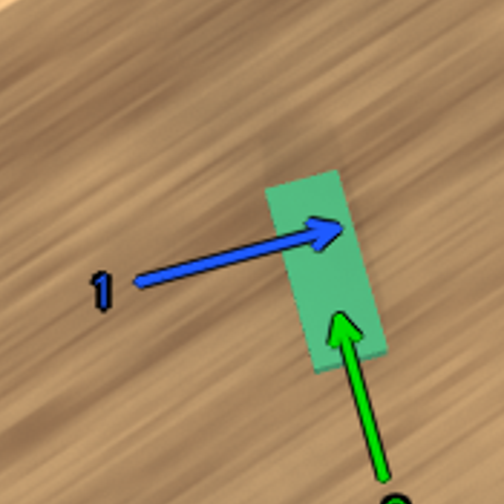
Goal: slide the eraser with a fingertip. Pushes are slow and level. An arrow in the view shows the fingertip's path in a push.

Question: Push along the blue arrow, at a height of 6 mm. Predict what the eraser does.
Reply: It slides, and turns clockwise by about 55° (seen from above).

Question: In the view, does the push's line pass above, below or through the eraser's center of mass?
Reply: Above it

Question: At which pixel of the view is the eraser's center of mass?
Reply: [326, 272]

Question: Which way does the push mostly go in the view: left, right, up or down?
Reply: right

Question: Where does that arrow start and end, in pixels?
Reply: From [139, 282] to [335, 228]
